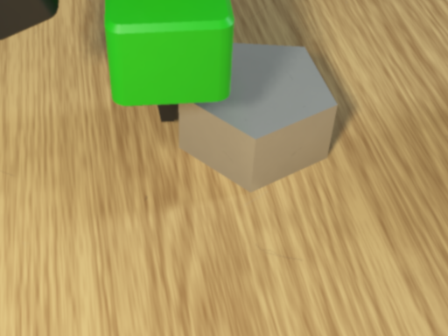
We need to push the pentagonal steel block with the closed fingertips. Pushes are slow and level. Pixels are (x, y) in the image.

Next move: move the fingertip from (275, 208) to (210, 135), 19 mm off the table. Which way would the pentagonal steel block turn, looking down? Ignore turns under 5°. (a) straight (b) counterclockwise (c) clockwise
c
